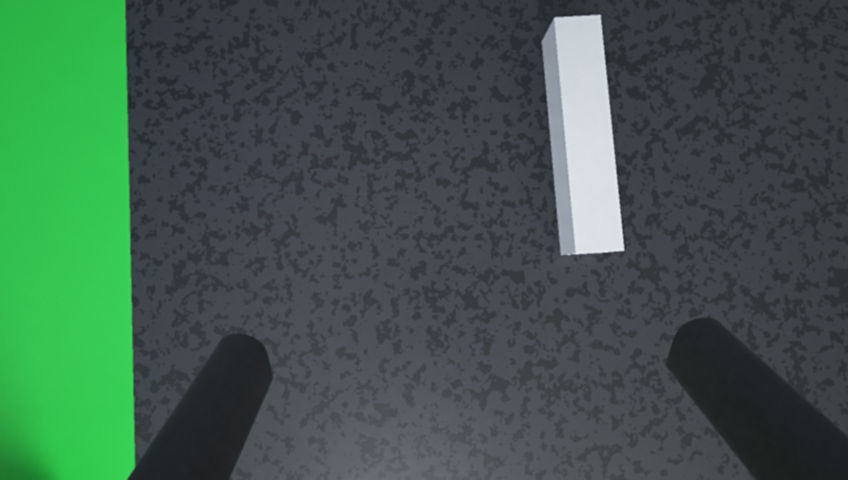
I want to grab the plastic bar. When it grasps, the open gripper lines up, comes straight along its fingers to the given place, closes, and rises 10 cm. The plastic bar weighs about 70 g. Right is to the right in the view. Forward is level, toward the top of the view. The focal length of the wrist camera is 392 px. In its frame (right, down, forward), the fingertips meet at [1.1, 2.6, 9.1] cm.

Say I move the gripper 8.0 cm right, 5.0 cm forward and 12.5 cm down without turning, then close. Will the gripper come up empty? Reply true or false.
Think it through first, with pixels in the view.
Open fingertips: [503, 214] and [664, 209]
Their height above the table: 1.5 cm
Way in: clear.
The fingers overlap it by 1.4 cm from their tips.
Width at the pads: 2.5 cm
Once gripped, the pads press on it head-on.
Weight: about 70 g
Center of mass: [580, 138]
The pads can hold that.
Answer: false

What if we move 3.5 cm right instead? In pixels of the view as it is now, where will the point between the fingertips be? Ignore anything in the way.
[621, 350]

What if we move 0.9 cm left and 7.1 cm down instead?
[427, 314]

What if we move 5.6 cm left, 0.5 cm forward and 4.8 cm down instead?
[294, 307]

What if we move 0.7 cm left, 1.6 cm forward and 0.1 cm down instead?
[439, 279]
